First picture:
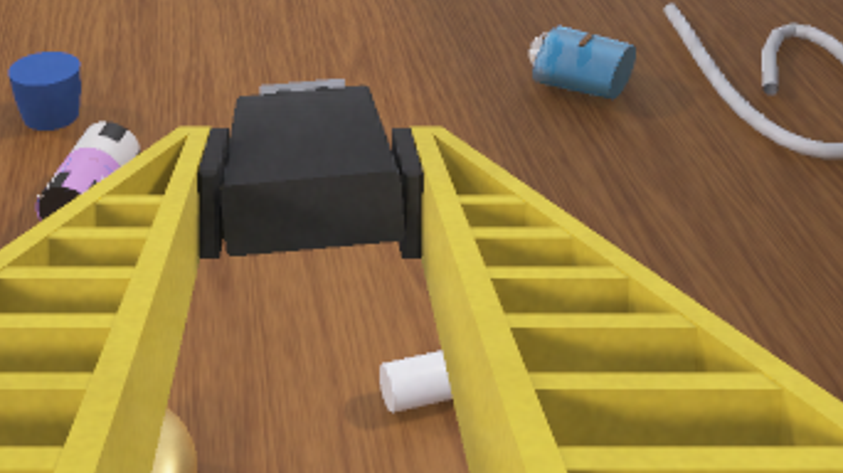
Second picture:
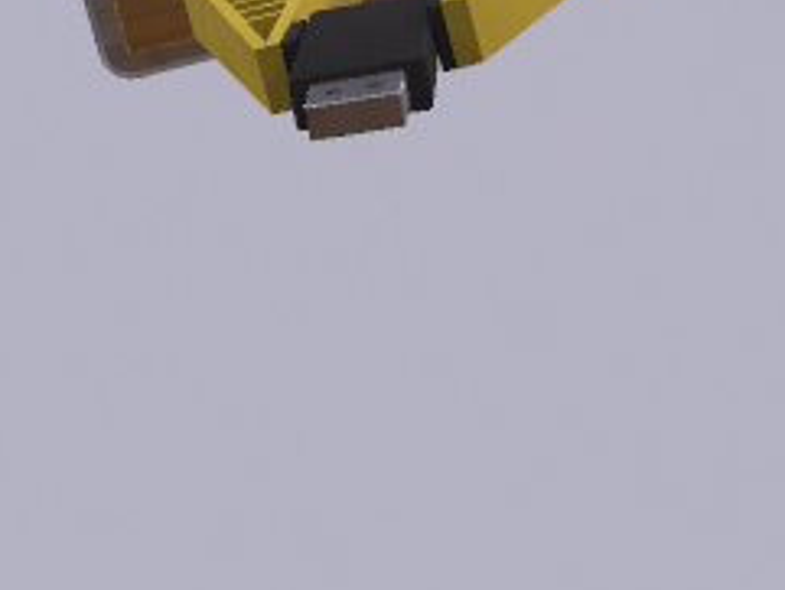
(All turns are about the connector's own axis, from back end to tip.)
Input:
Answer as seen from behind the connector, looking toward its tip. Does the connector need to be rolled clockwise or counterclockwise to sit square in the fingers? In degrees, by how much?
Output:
Clockwise, 5°
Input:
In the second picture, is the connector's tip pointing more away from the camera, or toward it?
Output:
Toward
